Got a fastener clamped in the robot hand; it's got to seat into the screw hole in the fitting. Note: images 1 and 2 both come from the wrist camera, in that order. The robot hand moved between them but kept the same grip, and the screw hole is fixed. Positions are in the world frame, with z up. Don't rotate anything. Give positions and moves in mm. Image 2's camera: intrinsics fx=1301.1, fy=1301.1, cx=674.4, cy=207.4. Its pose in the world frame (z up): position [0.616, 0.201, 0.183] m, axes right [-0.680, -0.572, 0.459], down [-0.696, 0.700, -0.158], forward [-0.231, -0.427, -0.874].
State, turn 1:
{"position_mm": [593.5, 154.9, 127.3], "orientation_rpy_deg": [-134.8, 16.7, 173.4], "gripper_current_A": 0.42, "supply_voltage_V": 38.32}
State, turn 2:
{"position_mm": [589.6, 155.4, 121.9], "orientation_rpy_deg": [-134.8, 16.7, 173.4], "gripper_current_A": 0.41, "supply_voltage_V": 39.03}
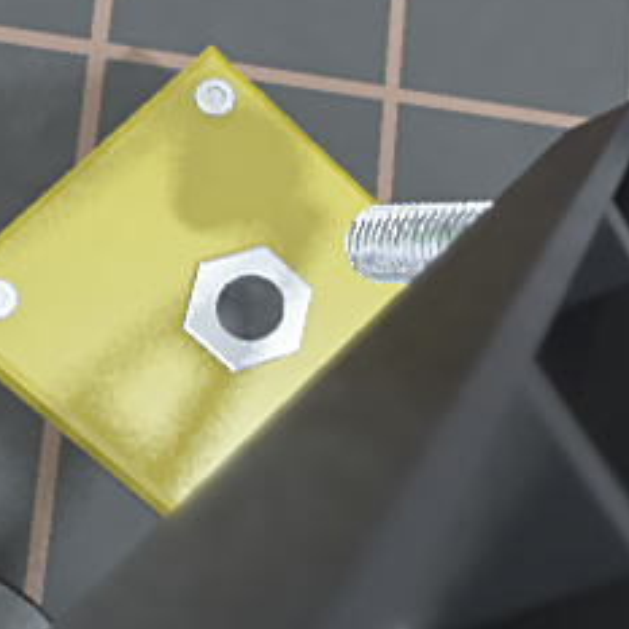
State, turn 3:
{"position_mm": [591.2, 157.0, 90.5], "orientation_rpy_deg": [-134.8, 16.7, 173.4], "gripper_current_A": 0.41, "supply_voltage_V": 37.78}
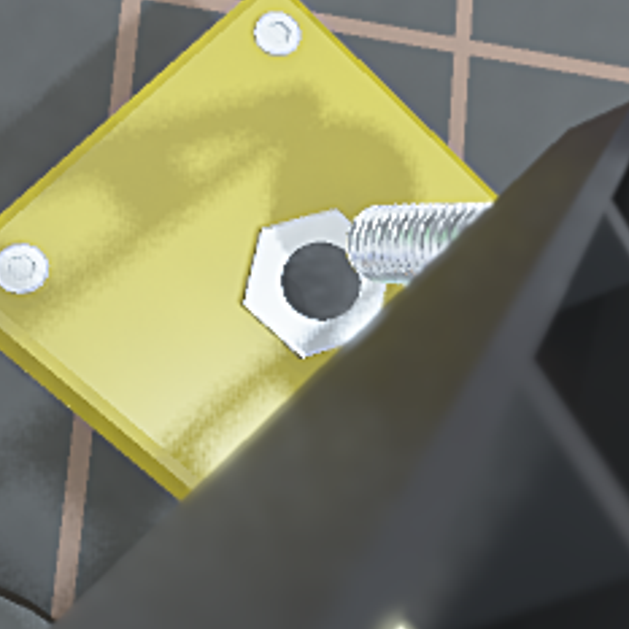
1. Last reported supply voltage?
37.78 V
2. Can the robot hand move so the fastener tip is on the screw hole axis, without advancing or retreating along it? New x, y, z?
[591.4, 159.9, 90.5]
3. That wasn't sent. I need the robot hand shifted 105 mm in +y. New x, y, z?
[591.2, 262.0, 90.5]
